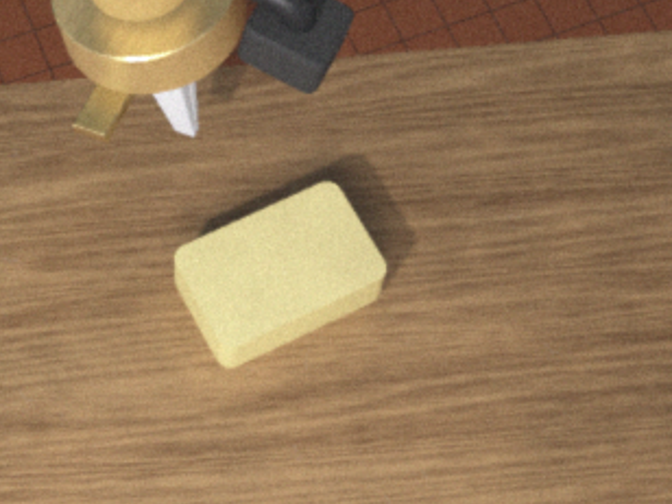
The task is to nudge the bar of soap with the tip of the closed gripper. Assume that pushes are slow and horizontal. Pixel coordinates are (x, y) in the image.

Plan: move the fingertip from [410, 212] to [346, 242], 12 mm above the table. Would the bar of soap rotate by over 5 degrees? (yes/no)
no
